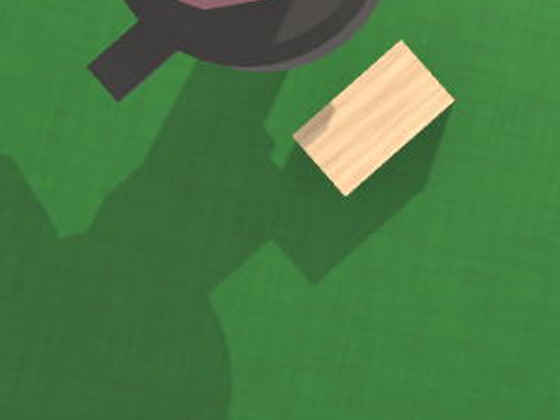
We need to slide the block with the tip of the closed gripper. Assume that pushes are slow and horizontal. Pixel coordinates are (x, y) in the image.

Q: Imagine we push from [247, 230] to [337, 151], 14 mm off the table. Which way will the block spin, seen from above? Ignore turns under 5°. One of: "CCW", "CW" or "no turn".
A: no turn
